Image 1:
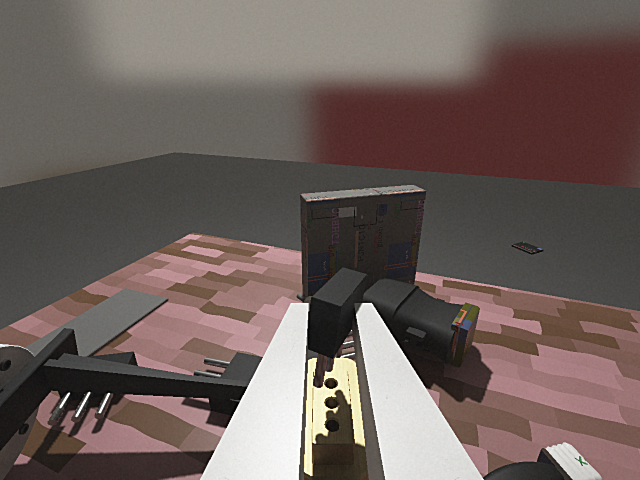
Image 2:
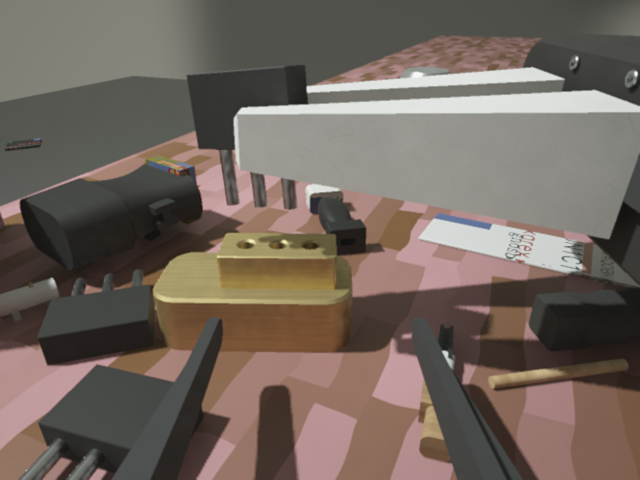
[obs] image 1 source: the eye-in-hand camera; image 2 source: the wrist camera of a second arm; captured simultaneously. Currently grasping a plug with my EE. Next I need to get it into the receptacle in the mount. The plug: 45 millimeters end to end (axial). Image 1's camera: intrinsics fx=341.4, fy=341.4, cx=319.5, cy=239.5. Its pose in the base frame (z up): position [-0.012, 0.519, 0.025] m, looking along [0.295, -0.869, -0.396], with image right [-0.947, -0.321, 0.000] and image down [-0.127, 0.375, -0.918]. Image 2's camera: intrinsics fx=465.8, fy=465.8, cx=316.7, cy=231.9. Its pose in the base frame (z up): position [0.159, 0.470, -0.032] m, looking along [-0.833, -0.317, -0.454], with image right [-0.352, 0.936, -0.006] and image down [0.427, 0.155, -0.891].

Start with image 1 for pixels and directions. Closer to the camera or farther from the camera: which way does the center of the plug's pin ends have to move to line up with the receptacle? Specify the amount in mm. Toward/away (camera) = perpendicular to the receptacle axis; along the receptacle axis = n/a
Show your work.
Image 1: bottom at (328, 368), receptacle at (331, 402)
Image 2: bottom at (261, 205), receptacle at (278, 244)
Let g be the gap along the axis, d the offset away from image 1's camera, and s the offset to the right in image 1
s ≈ -2.0 mm
In image 1 it looks 14.7 mm out along the axis: 0.66 g + 0.75 d + 0.01 s = 14.7
In image 2 it looks -5.4 mm across the axis (right is positive): -0.99 d + 0.17 s = -5.4
Solving: g = 16.5 mm, d = 5.1 mm
So: 5.1 mm closer

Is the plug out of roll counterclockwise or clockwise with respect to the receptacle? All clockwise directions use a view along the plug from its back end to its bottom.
Clockwise

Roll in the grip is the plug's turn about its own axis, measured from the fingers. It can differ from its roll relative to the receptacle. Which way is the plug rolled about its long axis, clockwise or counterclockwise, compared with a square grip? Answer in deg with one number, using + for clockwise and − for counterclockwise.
23

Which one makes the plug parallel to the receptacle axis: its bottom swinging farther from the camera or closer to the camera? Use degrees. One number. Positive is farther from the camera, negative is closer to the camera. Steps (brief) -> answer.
If it were straight, the plug would be seen about 46° from end-on
It's seen about 51° from end-on
Its back end leans 51 - 46 = 5° farther from the camera, so its bottom points closer to the camera
So: 5
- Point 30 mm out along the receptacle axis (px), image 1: (332, 354)
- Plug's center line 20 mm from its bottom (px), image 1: (333, 333)
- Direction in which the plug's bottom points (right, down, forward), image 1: [-0.13, 0.94, 0.32]
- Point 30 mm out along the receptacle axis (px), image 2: (274, 167)
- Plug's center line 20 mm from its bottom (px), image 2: (254, 149)
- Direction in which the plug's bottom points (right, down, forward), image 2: [0.08, 0.94, 0.33]
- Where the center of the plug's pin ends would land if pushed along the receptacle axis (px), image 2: (263, 246)
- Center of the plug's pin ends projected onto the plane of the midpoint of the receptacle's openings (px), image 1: (327, 393)
